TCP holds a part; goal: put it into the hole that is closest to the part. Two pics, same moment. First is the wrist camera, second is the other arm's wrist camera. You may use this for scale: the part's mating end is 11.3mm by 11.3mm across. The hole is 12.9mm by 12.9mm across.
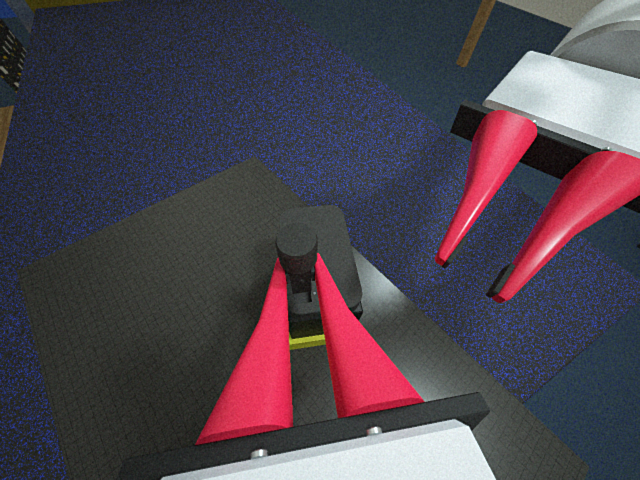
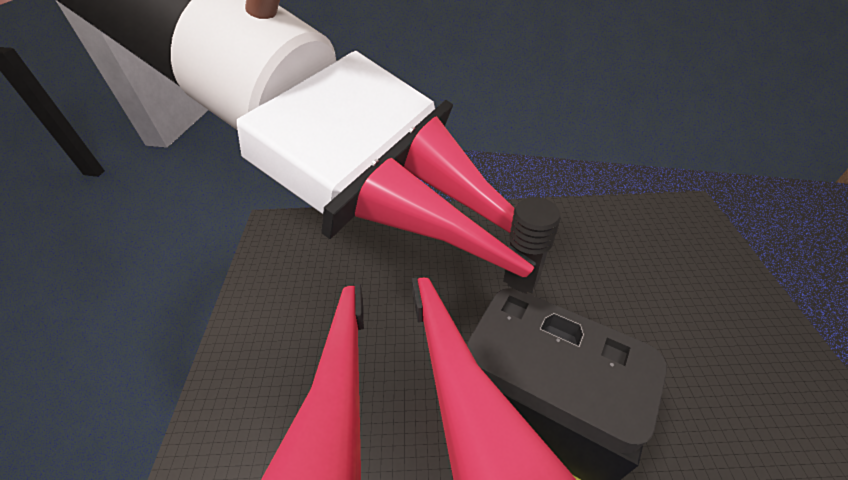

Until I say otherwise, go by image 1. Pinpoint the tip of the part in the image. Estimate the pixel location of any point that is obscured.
(301, 284)
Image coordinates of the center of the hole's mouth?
(302, 294)
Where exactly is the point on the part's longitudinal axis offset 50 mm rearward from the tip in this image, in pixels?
(297, 247)
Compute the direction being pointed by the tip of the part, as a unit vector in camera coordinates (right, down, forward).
[-0.03, 0.56, 0.83]
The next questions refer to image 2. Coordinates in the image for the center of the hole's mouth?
(515, 307)
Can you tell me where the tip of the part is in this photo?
(519, 287)
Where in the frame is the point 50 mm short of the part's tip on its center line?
(534, 223)
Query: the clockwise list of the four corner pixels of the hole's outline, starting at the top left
(509, 295), (529, 303), (521, 319), (500, 310)
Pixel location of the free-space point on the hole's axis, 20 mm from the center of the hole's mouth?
(519, 286)
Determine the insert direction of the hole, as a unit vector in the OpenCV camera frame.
[0.02, 0.68, 0.74]
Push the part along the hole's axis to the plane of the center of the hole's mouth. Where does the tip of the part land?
(515, 306)
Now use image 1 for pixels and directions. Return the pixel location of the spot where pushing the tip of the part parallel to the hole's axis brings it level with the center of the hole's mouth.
(302, 294)
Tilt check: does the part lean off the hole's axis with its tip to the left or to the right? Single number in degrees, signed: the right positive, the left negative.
0
